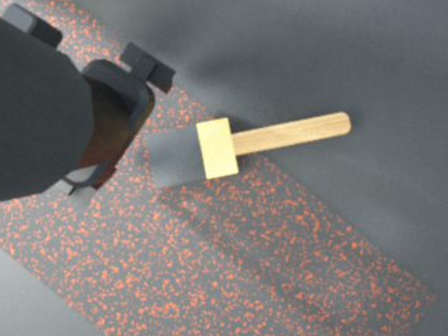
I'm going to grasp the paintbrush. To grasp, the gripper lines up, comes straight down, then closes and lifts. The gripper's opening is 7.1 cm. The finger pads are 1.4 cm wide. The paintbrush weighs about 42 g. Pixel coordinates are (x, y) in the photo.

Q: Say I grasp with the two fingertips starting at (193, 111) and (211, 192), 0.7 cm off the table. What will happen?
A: It's held firmly, and lifts cleanly.
